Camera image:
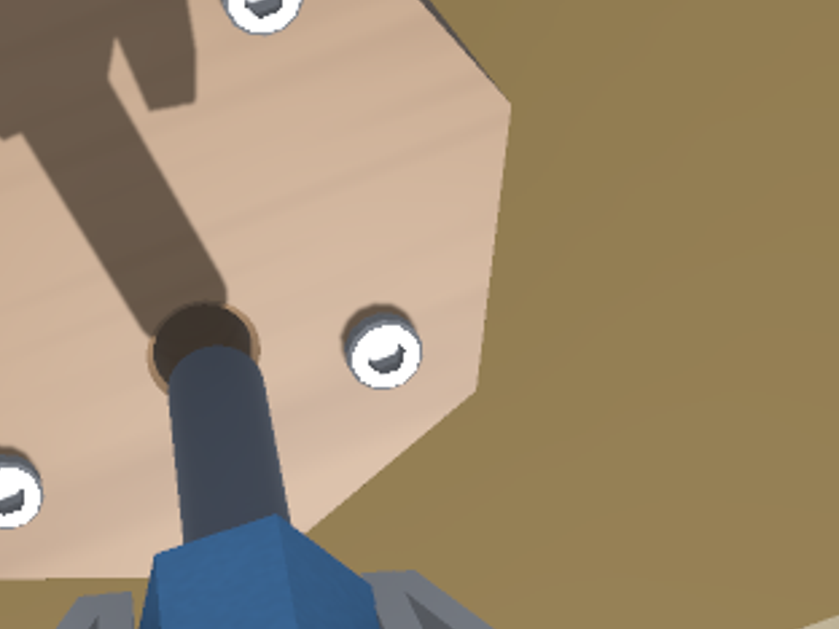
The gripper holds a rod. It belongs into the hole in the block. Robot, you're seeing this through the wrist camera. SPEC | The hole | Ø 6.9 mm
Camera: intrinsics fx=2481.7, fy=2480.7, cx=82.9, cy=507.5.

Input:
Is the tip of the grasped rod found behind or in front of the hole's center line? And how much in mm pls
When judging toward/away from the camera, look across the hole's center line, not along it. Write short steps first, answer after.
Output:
Leading end at (216, 390), hole at (203, 353)
Gap along the axis ≈ 6.3 mm
Pushed straight in, it lands at (203, 352)
Its miss has a component of 0.8 px toward the viewer
Scale that way ≈ 13.12 px/mm
Offset = 0.8 / 13.12 = 0.1 mm
=> In front, 0.1 mm
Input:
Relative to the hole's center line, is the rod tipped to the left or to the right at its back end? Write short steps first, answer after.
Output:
Leading end at (216, 390)
30 mm back along its center line: (249, 615)
If it were straight, that would be at (290, 612)
The difference has a component of 40.3 px to the left
At about 17.86 px/mm, that's 40.3 / 17.86 = 2.3 mm
Its back end leans asin(2.3 / 30) = 4° that way, so its leading end points to the right
=> Left
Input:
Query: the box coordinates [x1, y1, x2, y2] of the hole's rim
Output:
[154, 307, 253, 398]
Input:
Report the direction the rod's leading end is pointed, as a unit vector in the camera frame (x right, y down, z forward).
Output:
[-0.01, -0.46, 0.89]
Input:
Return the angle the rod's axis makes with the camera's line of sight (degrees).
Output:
25°
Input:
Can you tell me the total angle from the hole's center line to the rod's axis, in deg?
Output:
4°
